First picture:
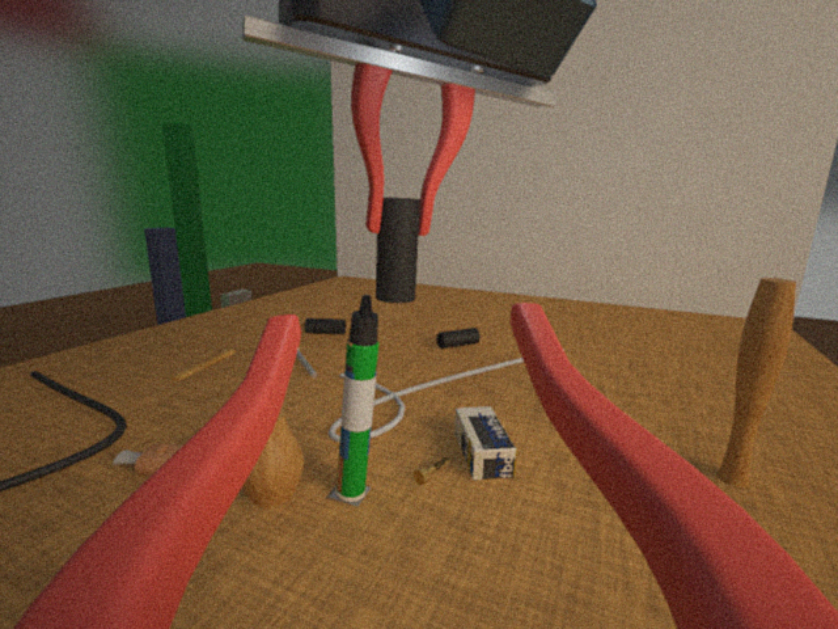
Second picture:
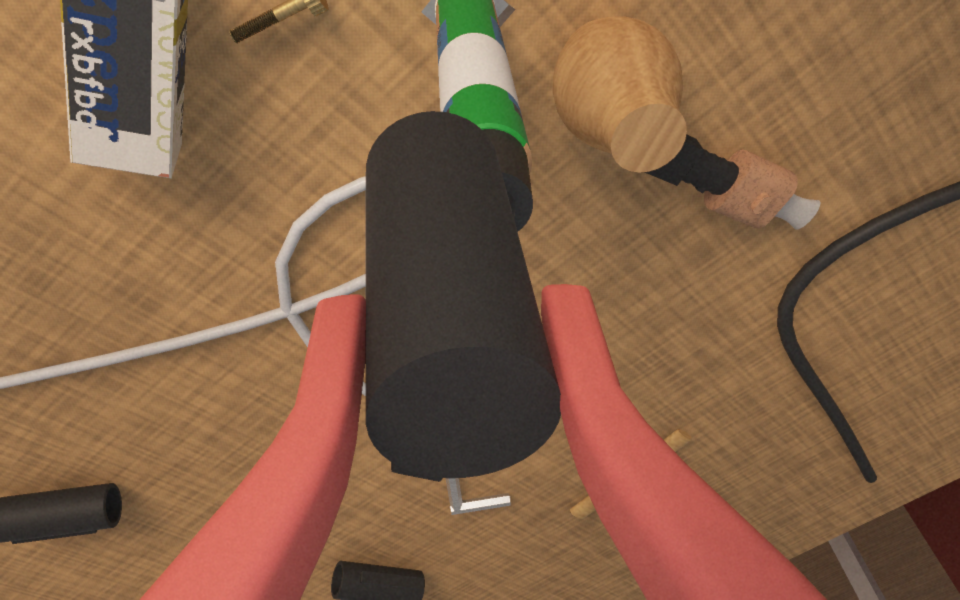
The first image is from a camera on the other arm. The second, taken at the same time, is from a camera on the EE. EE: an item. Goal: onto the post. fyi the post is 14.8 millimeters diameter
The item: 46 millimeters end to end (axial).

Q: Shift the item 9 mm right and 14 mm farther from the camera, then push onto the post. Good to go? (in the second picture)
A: Not yet. Tilt the item's back end 3.0° left and 2.3° closer to the camera, pivoting on its leading end. Then make that move, and push it straight on.
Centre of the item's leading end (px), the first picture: (395, 298)
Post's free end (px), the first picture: (366, 295)
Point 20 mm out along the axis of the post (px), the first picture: (370, 255)
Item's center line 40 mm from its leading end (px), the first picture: (398, 212)
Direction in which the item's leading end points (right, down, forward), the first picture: [-0.05, 0.96, 0.28]
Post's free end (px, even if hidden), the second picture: (498, 238)
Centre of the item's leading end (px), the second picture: (432, 171)
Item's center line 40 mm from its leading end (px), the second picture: (458, 370)
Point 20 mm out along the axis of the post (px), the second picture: (510, 319)
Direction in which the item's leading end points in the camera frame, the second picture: [-0.11, -0.64, 0.76]
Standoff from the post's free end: 2 mm
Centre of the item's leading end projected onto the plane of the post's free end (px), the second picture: (432, 163)
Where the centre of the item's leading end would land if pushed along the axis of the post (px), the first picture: (394, 303)
